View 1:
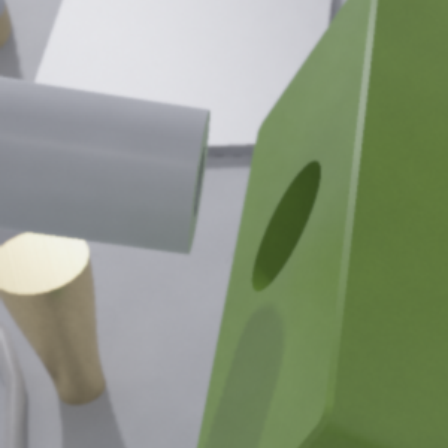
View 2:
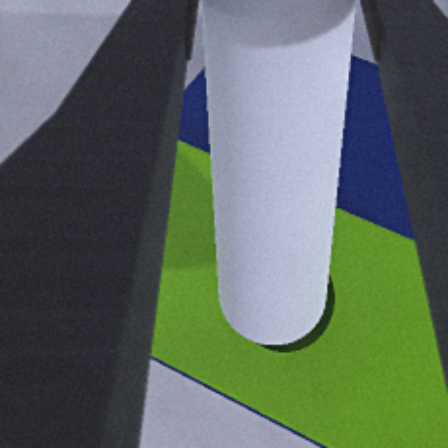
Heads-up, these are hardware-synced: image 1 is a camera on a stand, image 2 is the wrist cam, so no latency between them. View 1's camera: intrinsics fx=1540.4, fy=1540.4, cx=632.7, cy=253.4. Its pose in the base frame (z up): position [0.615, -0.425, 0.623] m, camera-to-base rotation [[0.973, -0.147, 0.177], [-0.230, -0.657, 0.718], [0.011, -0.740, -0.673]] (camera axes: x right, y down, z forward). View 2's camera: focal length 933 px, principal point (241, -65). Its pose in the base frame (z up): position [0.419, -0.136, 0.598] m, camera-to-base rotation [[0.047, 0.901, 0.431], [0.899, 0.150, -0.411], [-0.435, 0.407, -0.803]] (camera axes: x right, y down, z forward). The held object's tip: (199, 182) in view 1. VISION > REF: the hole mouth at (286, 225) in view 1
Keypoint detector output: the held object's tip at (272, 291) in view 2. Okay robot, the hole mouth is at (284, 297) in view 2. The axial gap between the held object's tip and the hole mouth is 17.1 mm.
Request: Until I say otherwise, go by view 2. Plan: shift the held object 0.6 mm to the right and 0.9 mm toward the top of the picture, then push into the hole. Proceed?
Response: No. Swing the held object's tail end 8.3 degrees to the left and 19.6 degrees toward the bottom of the picture, pivoting on its tip. Then make that move, and guide it straight in.
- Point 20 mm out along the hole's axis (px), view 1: (181, 178)
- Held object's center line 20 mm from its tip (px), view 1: (78, 164)
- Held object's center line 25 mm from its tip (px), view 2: (273, 236)
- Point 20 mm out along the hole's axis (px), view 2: (273, 285)
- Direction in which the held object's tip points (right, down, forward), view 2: [0.01, 0.74, 0.67]
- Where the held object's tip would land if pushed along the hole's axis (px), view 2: (281, 300)
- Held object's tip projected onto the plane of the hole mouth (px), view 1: (288, 222)
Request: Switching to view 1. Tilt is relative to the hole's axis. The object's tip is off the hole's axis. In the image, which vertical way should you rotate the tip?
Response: Down
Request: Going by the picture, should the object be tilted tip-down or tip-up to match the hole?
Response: tip-down
